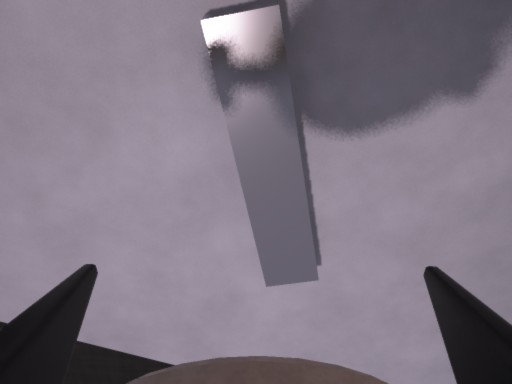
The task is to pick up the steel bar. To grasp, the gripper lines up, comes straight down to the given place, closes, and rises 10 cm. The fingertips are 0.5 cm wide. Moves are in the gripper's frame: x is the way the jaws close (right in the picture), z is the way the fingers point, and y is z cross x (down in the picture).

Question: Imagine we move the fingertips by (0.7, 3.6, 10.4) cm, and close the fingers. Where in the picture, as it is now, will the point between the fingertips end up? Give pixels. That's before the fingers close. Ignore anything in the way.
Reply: (272, 186)

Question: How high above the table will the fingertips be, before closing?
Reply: 2.1 cm

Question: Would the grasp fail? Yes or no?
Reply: Yes
